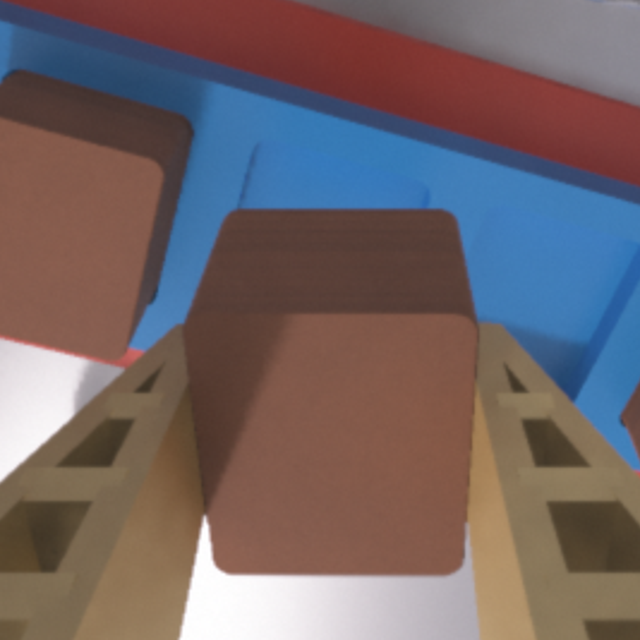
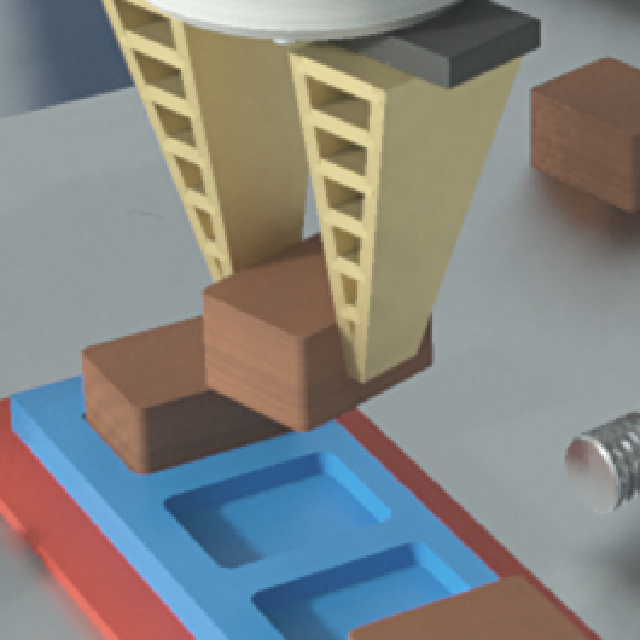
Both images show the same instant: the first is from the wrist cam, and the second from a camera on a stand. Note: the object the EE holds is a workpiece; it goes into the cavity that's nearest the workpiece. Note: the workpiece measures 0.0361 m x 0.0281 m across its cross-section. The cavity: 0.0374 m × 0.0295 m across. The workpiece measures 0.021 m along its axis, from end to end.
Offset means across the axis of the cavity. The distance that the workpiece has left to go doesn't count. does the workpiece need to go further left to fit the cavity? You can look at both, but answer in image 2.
yes
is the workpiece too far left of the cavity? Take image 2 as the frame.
no
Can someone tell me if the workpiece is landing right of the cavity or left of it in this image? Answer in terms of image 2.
It's landing right of it.
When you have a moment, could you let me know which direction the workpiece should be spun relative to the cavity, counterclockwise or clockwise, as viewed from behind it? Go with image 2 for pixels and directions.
Clockwise
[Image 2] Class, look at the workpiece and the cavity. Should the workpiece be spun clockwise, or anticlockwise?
clockwise
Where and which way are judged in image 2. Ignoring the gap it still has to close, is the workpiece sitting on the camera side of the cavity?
No
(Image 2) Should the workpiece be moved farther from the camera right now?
No
